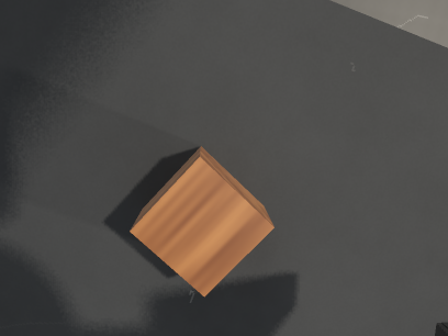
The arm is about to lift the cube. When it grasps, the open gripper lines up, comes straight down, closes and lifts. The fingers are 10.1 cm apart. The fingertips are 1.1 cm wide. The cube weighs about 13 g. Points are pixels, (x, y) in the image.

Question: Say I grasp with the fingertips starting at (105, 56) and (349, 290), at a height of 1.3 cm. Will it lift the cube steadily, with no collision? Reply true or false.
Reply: true
